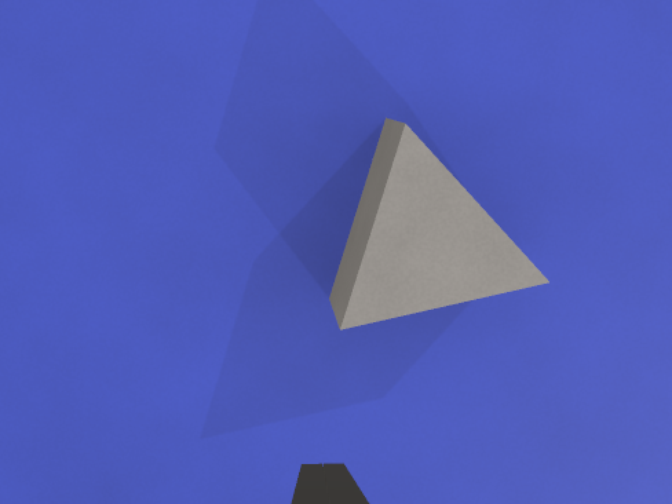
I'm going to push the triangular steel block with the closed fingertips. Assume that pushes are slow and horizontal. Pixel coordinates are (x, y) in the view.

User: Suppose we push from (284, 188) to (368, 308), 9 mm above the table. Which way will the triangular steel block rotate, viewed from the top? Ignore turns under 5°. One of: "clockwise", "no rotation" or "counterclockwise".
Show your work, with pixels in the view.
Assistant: In the view, it goes mostly down.
The center of mass is at (419, 235). Projected to the push's height, it's at (416, 231).
The push's line passes left of the center of mass.
Pushing down, left of the center of mass, turns it counterclockwise.
Answer: counterclockwise
